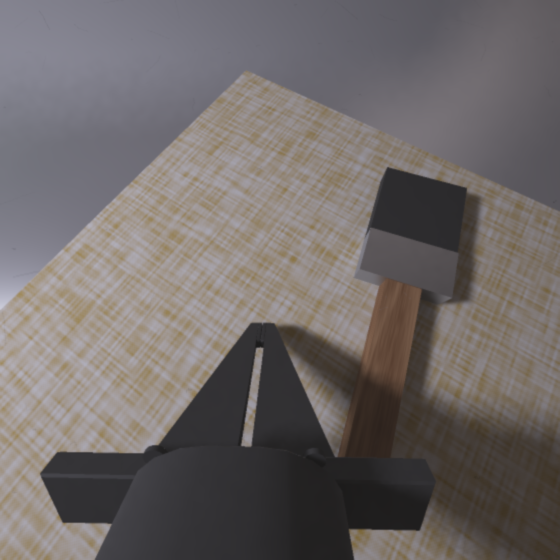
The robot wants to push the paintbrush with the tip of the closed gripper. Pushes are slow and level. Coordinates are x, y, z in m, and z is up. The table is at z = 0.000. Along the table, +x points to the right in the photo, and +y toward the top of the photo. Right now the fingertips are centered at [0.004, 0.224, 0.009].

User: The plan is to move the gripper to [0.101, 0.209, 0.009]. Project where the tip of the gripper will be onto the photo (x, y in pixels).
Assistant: [467, 357]

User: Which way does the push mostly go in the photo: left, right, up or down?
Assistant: right

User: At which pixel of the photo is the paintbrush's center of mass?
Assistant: [401, 280]

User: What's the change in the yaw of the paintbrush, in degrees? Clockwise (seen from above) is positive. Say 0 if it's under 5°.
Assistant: -35

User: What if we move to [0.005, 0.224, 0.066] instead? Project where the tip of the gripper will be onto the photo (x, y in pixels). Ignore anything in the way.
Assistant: [255, 289]
